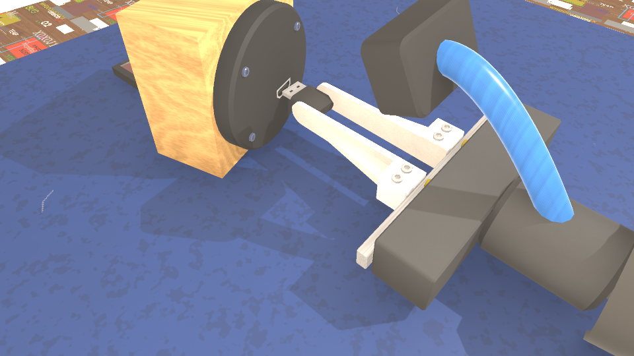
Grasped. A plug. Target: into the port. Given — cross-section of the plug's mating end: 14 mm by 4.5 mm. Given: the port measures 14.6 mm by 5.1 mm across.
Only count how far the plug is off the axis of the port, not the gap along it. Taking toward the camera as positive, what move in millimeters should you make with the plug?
4.6 mm

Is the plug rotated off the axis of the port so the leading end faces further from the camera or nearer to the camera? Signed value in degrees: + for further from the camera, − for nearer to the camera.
12

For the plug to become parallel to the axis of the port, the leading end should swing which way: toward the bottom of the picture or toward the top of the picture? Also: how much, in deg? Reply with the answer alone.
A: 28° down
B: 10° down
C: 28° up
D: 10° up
B

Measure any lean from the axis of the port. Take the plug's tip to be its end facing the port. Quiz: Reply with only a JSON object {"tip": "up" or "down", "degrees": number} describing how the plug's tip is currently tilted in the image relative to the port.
{"tip": "up", "degrees": 10}

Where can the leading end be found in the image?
x=289, y=89

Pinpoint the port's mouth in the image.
x=283, y=89

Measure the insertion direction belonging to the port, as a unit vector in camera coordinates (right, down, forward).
[-0.90, -0.33, 0.29]

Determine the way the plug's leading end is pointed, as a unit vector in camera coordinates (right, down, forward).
[-0.74, -0.50, 0.44]

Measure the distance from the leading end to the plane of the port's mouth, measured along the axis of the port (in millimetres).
2.0

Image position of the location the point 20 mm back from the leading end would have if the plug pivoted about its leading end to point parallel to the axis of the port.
x=318, y=97

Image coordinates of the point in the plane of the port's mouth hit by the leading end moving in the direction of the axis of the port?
x=287, y=88
